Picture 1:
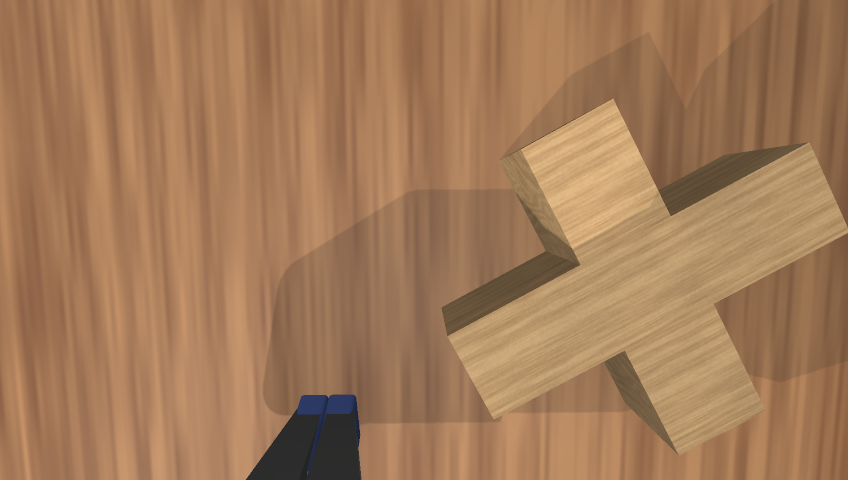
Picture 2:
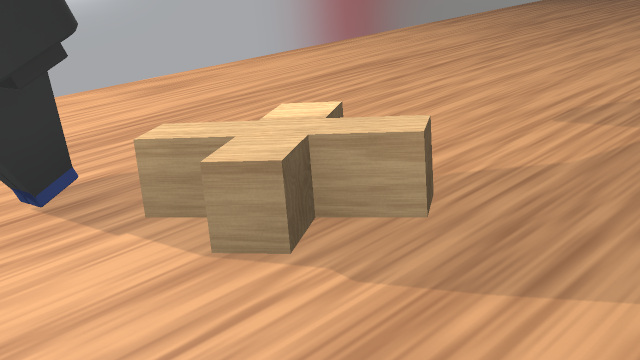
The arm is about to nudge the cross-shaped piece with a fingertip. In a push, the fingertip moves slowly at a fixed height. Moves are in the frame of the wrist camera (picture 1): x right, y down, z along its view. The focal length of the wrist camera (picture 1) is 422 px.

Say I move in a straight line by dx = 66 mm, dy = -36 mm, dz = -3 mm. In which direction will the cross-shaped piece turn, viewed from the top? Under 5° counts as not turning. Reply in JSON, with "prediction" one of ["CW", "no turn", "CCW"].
{"prediction": "no turn"}
